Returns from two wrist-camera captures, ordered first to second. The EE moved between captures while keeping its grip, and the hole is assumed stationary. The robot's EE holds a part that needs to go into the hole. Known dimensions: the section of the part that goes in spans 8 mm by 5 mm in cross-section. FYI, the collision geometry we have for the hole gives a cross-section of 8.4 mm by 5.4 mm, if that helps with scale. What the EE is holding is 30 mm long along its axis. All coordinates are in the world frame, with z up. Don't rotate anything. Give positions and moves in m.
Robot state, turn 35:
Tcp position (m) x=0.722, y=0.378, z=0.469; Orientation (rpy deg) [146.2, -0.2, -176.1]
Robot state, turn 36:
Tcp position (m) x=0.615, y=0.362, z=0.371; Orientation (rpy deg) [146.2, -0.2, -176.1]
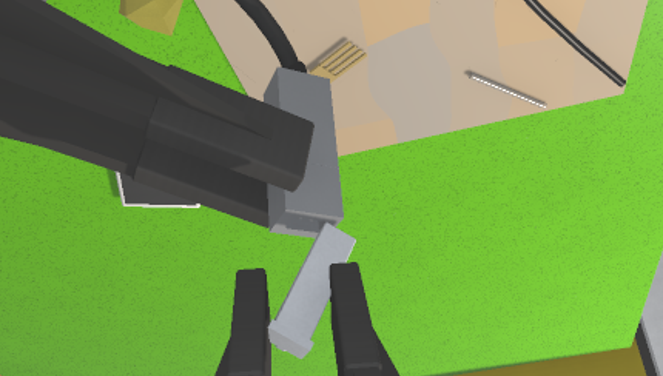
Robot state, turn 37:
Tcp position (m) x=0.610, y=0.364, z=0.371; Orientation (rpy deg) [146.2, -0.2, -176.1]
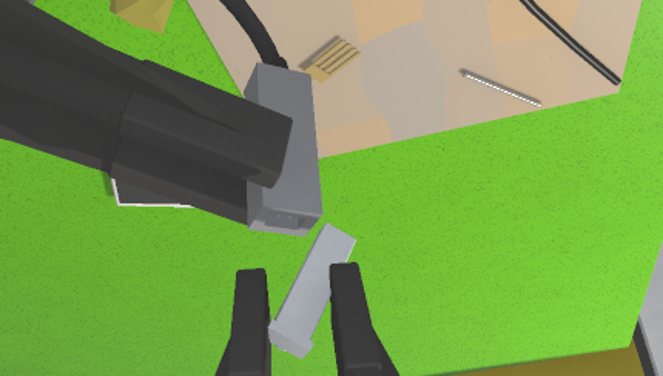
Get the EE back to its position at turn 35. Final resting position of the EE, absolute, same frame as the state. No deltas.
x=0.722, y=0.378, z=0.469
